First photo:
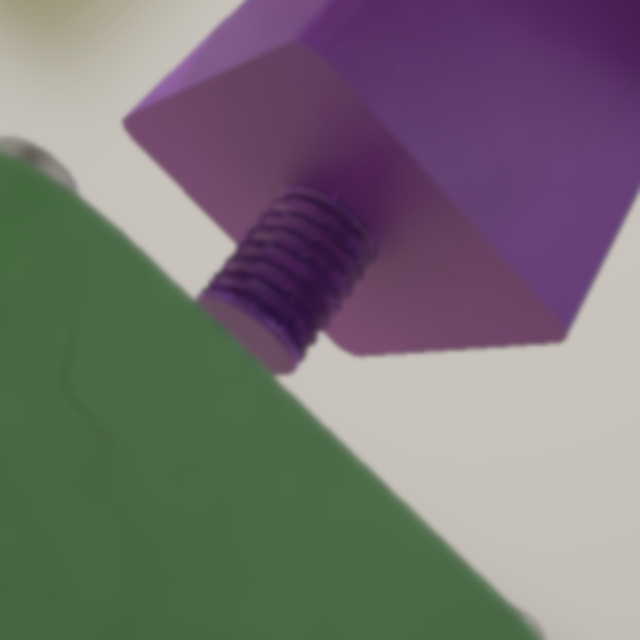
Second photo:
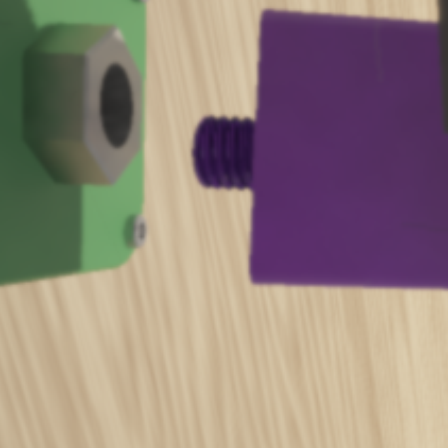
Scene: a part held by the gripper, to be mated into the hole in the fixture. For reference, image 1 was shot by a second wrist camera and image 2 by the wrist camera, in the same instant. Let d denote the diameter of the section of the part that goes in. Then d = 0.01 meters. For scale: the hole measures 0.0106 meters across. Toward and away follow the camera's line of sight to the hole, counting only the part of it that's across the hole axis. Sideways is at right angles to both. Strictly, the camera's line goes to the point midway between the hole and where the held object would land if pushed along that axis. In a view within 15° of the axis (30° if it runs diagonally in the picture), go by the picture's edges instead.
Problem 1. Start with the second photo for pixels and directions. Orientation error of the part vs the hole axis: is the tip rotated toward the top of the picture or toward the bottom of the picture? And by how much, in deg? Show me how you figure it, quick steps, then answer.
Tip at (205, 152)
20 mm back along its center line: (355, 159)
If it were straight, that would be at (357, 157)
The difference has a component of 1.5 px toward the bottom of the picture
At about 7.64 px/mm, that's 1.5 / 7.64 = 0.2 mm
Its rear end leans asin(0.2 / 20) = 1° that way, so its tip points toward the top of the picture
Answer: 1 deg up
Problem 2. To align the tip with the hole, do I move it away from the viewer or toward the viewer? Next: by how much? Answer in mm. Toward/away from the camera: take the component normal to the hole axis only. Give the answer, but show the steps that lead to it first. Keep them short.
The second photo: tip at (205, 152), hole at (117, 105)
The first photo: tip at (243, 337), hole at (180, 382)
Let g be the gap along the axis, d the offset away from the second photo's camera, and s the offset downward in the second photo
s ≈ 5.4 mm
In the second photo it looks 10.6 mm out along the axis: 0.93 g + 0.37 d - 0.01 s = 10.6
In the first photo it looks 5.3 mm out along the axis: 0.93 g - 0.33 d - 0.16 s = 5.3
Solving: g = 8.9 mm, d = 6.4 mm
Answer: 6.4 mm toward
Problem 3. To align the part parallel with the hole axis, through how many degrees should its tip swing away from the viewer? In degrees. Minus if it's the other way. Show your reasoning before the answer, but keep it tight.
If it were straight, the part would be seen about 73° from end-on
It's seen about 68° from end-on
Its rear end leans 73 - 68 = 5° toward the viewer, so its tip points away from the viewer
Answer: -5
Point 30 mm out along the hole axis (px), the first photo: (384, 90)
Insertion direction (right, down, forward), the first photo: [-0.42, 0.64, -0.64]
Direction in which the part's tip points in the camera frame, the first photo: [-0.48, 0.65, -0.58]
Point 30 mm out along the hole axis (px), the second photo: (359, 115)
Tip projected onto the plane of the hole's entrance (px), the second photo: (137, 149)
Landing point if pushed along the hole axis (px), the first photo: (178, 433)
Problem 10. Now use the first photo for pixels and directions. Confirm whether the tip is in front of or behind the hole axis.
Behind
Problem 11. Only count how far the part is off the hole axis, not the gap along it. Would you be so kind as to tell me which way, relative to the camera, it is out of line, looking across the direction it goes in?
Away from the camera
